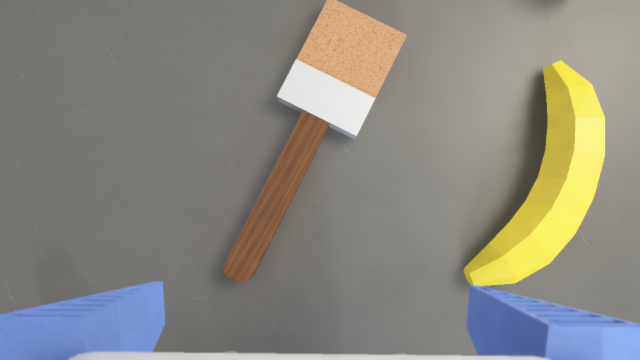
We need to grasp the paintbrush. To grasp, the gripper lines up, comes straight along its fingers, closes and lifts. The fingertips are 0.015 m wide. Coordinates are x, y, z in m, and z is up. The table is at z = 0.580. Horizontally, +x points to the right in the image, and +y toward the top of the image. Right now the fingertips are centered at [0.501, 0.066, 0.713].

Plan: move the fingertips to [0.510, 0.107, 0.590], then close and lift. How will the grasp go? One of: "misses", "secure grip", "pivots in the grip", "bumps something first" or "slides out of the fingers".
secure grip
